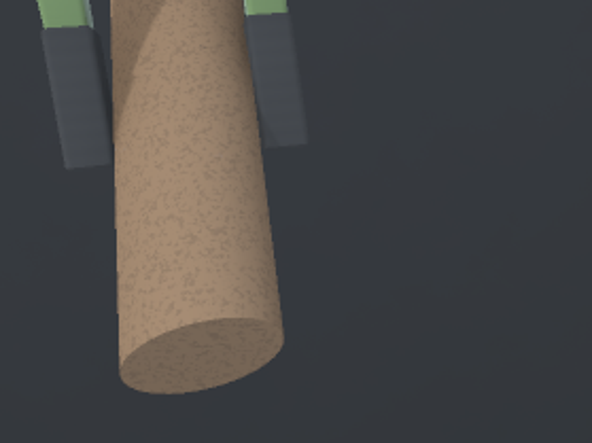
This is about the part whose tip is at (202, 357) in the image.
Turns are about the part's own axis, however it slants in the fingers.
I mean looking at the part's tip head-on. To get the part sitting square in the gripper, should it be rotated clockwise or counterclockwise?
Clockwise

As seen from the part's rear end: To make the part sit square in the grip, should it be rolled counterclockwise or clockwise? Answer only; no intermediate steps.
Counterclockwise
